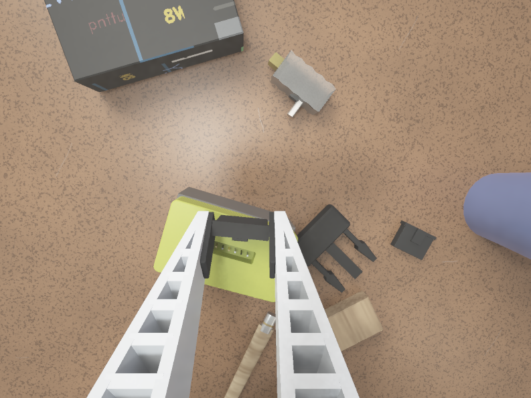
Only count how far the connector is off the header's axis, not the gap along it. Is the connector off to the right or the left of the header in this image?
The right
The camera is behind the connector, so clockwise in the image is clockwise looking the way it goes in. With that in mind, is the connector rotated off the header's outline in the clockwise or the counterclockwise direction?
It's rotated off in the counterclockwise direction.
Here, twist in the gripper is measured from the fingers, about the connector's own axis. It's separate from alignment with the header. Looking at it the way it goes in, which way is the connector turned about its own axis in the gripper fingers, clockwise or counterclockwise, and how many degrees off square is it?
6° clockwise
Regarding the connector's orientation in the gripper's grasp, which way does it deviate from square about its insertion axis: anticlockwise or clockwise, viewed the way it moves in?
Clockwise
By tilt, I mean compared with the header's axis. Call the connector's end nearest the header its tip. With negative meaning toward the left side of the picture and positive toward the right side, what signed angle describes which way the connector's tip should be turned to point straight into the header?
-4°
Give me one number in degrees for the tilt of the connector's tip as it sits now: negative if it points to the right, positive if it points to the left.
-4°
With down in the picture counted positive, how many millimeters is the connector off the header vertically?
-14.2 mm
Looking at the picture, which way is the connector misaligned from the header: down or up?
Up
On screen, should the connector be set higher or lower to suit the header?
lower
